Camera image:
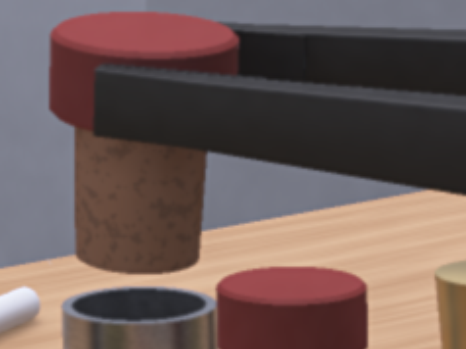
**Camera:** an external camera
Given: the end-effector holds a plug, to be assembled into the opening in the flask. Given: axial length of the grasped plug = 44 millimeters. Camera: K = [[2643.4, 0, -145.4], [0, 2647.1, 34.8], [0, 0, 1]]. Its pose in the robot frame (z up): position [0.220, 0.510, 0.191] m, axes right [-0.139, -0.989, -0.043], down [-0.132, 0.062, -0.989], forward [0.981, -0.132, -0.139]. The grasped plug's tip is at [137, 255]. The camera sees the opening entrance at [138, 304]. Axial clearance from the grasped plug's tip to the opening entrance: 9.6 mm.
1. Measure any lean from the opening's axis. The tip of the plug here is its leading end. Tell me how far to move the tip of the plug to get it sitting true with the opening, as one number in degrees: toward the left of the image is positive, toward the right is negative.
-3°

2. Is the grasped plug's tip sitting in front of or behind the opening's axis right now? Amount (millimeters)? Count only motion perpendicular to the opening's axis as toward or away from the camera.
0.0 mm

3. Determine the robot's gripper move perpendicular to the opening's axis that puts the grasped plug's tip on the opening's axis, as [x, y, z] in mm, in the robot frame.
[0.0, 0.0, 0.0]

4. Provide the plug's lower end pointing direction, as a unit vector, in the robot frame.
[0.10, 0.04, -0.99]

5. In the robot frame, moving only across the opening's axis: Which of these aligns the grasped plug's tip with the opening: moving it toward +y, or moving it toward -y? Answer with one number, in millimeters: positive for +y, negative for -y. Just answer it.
0.0

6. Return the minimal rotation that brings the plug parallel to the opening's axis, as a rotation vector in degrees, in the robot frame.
[-2, 6, 0]

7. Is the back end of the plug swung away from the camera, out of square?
No

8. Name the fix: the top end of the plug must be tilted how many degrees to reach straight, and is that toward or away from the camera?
5 degrees away from the camera

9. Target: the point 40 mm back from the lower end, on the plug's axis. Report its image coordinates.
[143, 50]

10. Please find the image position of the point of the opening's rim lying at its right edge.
[206, 303]

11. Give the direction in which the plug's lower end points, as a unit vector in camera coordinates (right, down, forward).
[-0.01, 0.97, 0.23]

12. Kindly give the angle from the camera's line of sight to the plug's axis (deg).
72°

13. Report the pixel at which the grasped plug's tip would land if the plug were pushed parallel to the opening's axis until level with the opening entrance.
[138, 304]
